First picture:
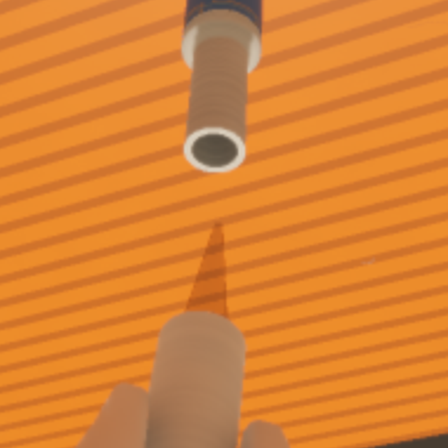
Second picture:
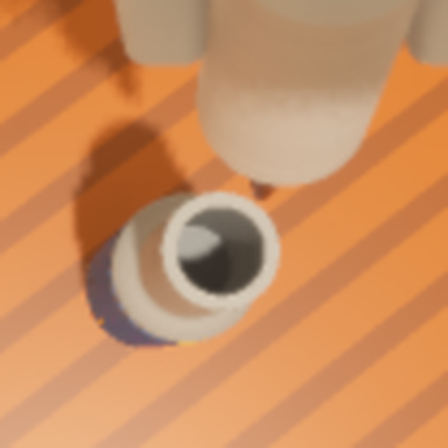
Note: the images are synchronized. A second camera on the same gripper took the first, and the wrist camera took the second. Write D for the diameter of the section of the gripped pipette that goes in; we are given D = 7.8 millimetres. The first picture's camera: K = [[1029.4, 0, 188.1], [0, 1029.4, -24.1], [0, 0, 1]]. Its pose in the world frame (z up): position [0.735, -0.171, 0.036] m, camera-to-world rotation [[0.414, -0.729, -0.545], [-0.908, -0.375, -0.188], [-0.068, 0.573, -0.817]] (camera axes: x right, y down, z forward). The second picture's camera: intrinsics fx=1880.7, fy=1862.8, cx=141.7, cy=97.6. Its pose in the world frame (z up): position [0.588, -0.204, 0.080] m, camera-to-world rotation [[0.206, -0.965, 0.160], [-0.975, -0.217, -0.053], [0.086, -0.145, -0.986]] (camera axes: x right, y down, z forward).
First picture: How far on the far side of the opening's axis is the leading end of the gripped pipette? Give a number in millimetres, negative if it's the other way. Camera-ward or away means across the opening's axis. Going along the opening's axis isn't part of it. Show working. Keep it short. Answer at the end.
Tip at (218, 226), opening at (214, 150)
Gap along the axis ≈ 21.8 mm
Pushed straight in, it lands at (223, 137)
Its miss has a component of 13.5 px closer to the camera
Scale that way ≈ 3.8 px/mm
Offset = 13.5 / 3.8 = 3.6 mm
So: -3.6
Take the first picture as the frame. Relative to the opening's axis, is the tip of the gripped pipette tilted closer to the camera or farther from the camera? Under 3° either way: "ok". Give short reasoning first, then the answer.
If it were straight, the gripped pipette would be seen about 49° from end-on
It's seen about 39° from end-on
Its tail end leans 49 - 39 = 10° closer to the camera, so its tip points farther from the camera
So: farther
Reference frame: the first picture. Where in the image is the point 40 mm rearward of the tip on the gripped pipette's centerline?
(192, 411)
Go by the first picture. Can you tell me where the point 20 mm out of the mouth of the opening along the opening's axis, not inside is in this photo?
(209, 231)
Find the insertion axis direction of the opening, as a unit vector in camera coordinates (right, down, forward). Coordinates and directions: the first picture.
[0.07, -0.57, 0.82]
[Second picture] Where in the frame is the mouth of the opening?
(221, 250)
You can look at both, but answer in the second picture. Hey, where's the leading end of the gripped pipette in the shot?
(261, 193)
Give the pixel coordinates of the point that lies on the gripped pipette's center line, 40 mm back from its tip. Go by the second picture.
(296, 49)
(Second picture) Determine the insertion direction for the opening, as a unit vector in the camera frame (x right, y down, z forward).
[-0.09, 0.14, 0.99]
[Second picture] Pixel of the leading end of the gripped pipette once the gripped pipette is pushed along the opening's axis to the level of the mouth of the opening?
(229, 213)
